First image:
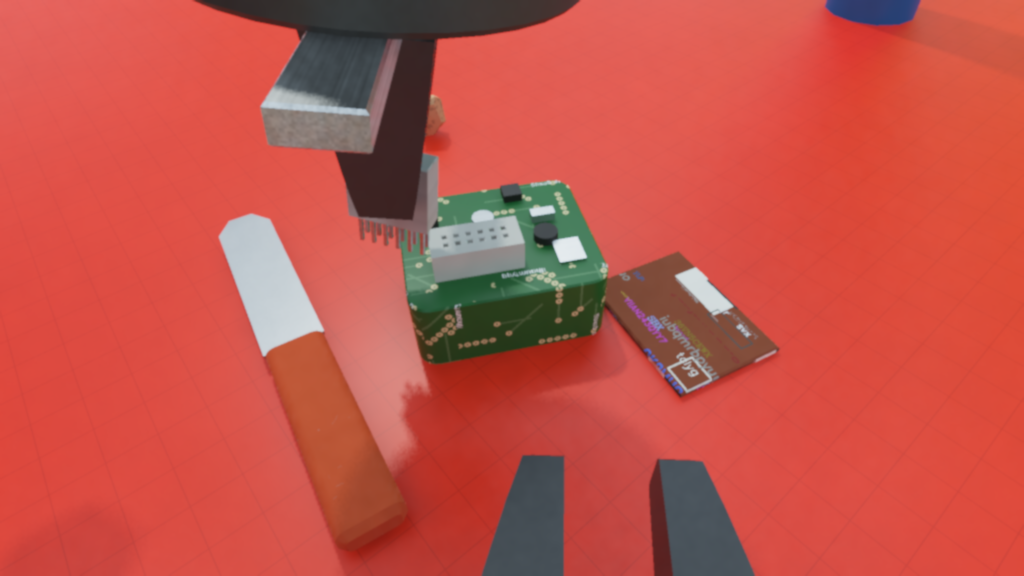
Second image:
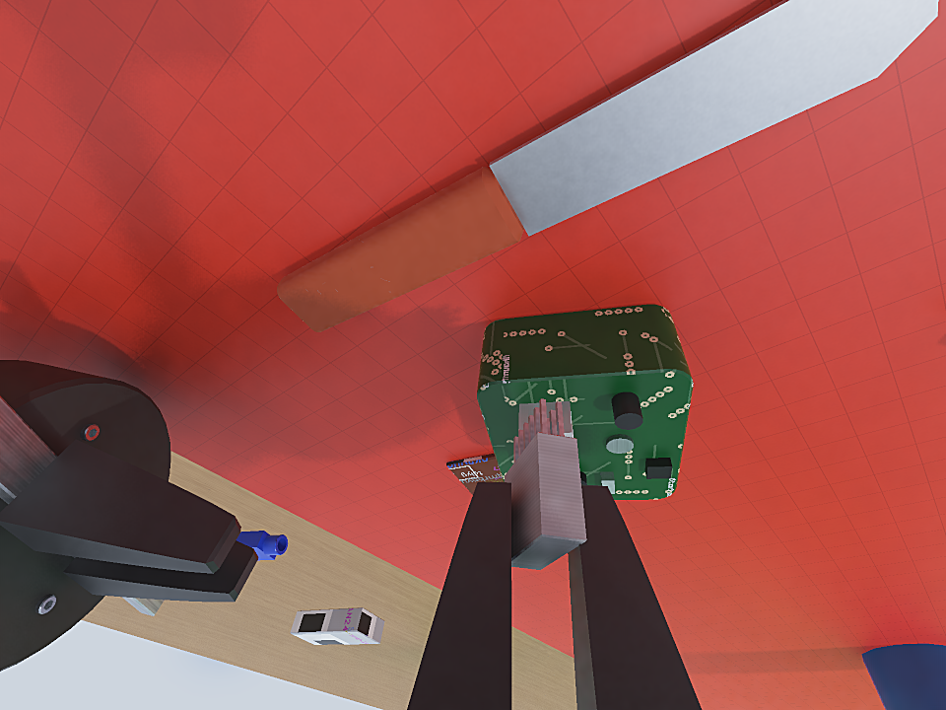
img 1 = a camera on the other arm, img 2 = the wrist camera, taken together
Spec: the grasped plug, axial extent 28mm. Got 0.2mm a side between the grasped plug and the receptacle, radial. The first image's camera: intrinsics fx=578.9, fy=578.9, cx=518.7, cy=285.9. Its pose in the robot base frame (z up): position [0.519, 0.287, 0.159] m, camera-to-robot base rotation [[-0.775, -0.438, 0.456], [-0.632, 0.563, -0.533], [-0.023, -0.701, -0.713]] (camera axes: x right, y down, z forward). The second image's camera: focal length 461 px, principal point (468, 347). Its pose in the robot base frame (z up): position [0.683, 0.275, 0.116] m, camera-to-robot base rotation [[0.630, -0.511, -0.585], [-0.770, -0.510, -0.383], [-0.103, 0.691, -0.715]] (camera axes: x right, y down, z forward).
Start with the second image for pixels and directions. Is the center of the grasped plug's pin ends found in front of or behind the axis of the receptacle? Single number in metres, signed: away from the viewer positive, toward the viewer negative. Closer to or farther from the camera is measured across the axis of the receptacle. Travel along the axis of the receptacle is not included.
-0.0223

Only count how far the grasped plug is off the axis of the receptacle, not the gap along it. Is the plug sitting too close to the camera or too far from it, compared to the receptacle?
Too close

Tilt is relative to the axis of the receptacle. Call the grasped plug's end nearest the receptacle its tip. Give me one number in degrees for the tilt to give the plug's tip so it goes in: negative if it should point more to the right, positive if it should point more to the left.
-2°

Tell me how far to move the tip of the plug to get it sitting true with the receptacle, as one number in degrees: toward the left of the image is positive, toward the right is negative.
-2°

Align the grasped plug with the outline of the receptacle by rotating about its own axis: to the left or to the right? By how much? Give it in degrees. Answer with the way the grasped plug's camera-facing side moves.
26° left

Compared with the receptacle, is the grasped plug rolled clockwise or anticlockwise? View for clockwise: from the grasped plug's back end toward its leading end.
clockwise

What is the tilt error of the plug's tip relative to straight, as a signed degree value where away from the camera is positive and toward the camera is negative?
-8°

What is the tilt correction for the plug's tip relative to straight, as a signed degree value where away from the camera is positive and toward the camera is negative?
+8°

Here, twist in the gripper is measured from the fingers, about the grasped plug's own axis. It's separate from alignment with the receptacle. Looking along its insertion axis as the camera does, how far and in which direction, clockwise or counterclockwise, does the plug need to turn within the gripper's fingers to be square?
It needs to turn 16° counterclockwise in the fingers.

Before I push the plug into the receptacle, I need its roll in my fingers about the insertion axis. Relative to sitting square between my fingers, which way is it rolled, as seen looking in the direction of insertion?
Clockwise
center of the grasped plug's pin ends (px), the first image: (394, 242)
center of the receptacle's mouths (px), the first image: (474, 236)
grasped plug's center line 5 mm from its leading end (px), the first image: (394, 228)
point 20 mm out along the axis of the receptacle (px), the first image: (468, 178)
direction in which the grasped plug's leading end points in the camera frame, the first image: [-0.11, 0.73, 0.68]
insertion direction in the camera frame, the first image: [0.02, 0.70, 0.71]
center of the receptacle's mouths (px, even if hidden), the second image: (550, 464)
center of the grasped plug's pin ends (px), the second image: (536, 421)
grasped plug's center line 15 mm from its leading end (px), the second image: (538, 486)
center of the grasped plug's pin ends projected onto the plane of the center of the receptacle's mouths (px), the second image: (536, 410)
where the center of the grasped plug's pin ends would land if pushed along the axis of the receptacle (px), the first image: (396, 251)

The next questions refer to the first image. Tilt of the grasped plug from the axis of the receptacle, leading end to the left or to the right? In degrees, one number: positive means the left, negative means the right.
8
